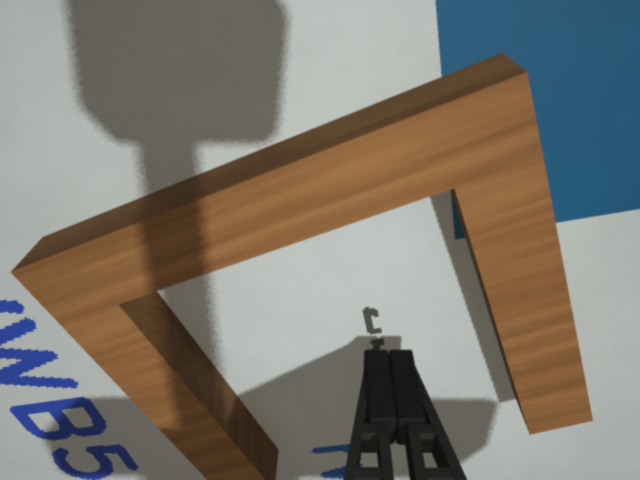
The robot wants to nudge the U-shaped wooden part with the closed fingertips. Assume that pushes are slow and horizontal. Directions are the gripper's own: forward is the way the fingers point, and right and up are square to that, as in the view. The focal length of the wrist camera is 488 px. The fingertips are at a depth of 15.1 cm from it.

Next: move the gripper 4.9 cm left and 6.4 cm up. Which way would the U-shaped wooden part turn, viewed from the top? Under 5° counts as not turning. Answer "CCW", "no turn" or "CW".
no turn
